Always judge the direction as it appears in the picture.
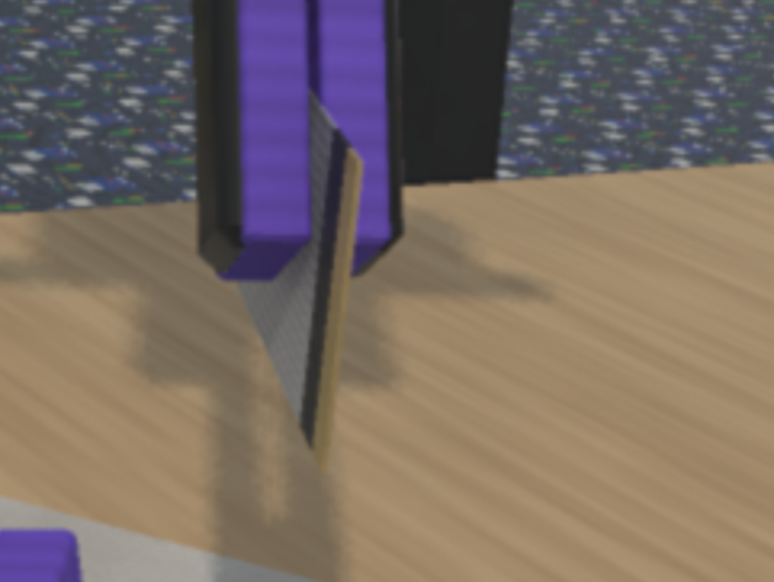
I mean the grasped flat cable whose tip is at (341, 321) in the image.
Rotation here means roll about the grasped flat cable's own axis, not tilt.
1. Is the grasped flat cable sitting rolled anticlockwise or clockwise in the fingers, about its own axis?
Clockwise
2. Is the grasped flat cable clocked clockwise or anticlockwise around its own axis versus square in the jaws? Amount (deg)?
3° clockwise
